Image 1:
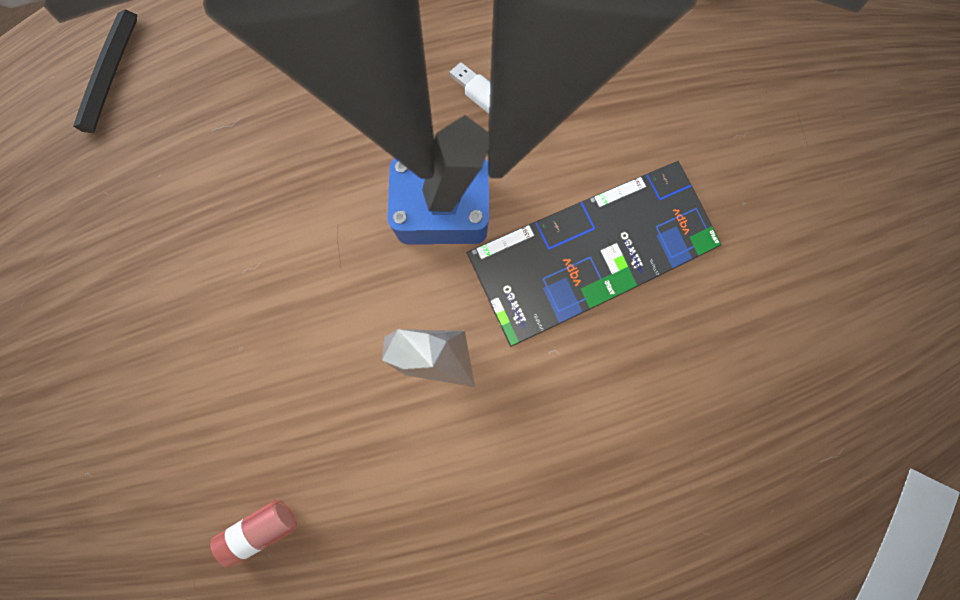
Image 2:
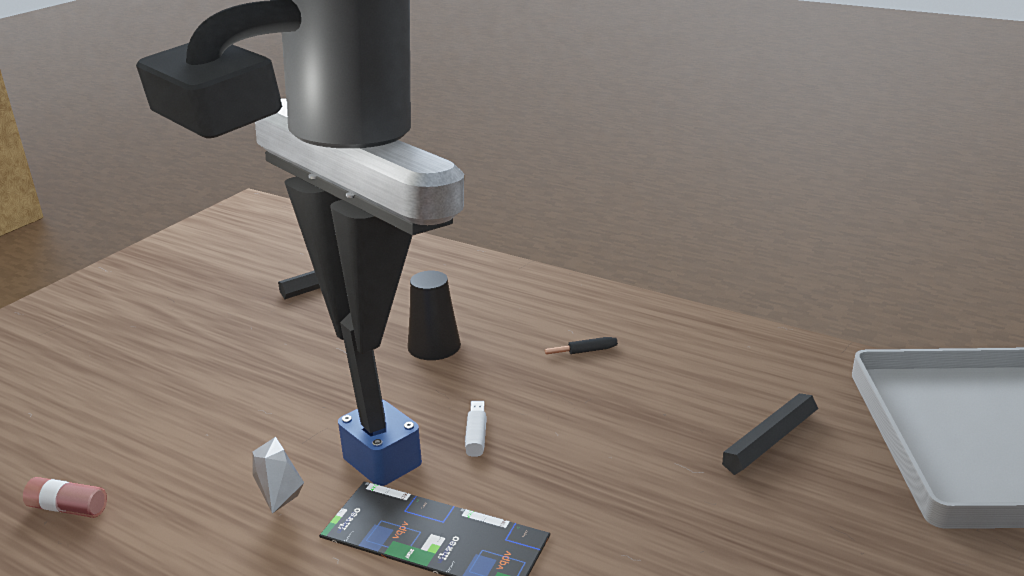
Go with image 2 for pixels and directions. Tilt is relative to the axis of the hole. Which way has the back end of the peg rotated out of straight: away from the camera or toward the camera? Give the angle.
Toward the camera, 11°
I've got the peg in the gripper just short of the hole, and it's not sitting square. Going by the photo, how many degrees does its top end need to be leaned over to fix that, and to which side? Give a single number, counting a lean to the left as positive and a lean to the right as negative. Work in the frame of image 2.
-2°
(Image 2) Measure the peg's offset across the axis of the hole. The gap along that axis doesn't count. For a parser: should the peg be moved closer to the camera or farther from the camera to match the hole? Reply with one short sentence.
It should be moved closer to the camera.
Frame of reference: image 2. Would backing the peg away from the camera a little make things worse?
Yes
